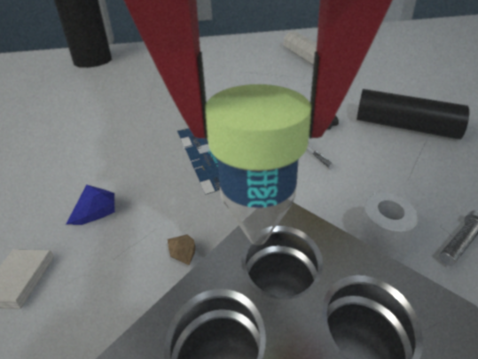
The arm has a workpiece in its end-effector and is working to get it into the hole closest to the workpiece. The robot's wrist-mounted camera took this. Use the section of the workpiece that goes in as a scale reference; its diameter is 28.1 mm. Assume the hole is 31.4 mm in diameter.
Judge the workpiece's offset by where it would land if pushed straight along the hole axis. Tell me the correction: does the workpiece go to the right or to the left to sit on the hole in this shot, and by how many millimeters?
To the right, 10.2 millimeters
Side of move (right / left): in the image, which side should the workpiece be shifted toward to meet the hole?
Right
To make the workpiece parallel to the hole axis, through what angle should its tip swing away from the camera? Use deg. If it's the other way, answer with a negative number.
3
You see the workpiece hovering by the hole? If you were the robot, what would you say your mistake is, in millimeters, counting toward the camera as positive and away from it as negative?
+1.6 mm
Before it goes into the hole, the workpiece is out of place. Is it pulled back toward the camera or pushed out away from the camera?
Pulled back
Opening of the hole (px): (281, 258)
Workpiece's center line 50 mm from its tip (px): (258, 132)
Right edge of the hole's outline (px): (318, 260)
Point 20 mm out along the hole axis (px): (283, 227)
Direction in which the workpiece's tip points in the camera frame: [0.00, 0.89, 0.46]
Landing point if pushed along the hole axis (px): (258, 260)
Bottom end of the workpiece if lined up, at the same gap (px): (283, 236)
